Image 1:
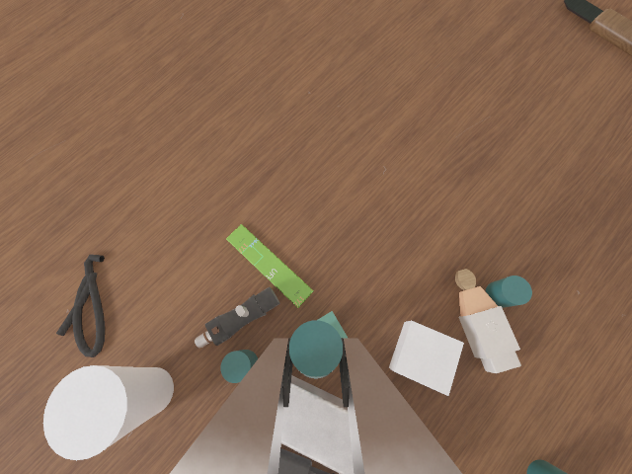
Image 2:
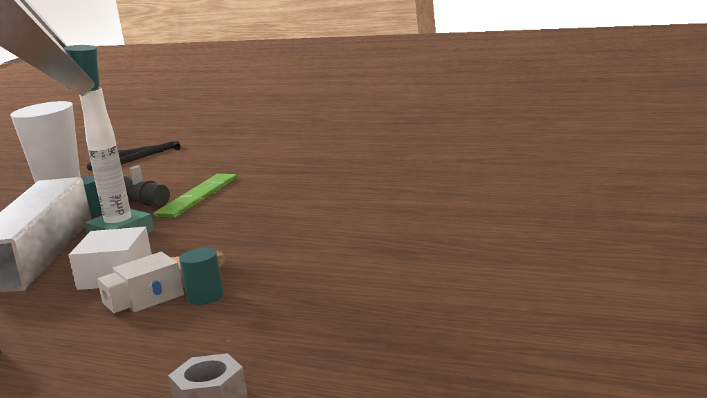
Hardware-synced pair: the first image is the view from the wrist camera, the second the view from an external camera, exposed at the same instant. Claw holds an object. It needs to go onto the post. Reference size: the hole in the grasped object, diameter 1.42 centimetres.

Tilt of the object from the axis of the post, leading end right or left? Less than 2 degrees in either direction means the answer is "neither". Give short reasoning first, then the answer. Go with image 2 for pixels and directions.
Leading end at (83, 86)
20 mm back along its center line: (80, 52)
If it were straight, that would be at (75, 52)
The difference has a component of 5.1 px right
At about 1.83 px/mm, that's 5.1 / 1.83 = 2.8 mm
Its tail end leans asin(2.8 / 20) = 8° that way, so its leading end points left
=> Left
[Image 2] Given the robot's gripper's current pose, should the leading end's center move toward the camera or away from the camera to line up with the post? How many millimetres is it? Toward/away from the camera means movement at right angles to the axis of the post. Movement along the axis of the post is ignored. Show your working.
Leading end at (83, 86), post at (90, 89)
Gap along the axis ≈ 2.1 mm
Pushed straight on, it lands at (83, 90)
Its miss has a component of 0.6 px away from the camera
Scale that way ≈ 0.33 px/mm
Offset = 0.6 / 0.33 = 1.8 mm
=> 1.8 mm toward
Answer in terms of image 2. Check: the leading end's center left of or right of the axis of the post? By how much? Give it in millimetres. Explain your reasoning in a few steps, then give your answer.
Leading end at (83, 86), post at (90, 89)
Gap along the axis ≈ 2.1 mm
Pushed straight on, it lands at (83, 90)
Its miss has a component of 6.3 px left
Scale that way ≈ 1.8 px/mm
Offset = 6.3 / 1.8 = 3.5 mm
=> 3.5 mm left
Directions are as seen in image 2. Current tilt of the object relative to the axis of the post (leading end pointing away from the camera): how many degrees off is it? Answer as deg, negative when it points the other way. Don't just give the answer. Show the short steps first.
If it were straight, the object would be seen about 80° from end-on
It's seen about 77° from end-on
Its tail end leans 80 - 77 = 3° toward the camera, so its leading end points away from the camera
=> 3
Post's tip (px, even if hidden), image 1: (320, 344)
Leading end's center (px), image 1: (316, 353)
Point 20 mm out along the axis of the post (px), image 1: (318, 346)
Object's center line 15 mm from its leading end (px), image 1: (316, 349)
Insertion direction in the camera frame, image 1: [0.05, 0.30, 0.95]
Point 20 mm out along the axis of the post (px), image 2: (82, 55)
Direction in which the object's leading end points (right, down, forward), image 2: [-0.03, 0.94, 0.34]
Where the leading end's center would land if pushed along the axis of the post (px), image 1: (316, 353)
